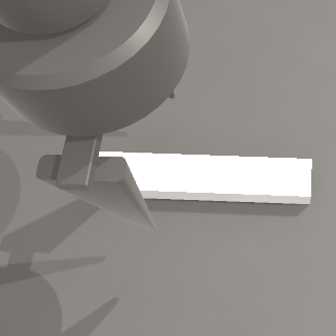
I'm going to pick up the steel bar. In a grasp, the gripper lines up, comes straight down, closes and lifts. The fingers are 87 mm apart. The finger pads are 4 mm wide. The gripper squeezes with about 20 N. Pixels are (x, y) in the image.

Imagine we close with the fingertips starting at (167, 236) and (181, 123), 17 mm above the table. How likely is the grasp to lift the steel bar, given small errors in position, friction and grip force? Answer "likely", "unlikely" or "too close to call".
too close to call
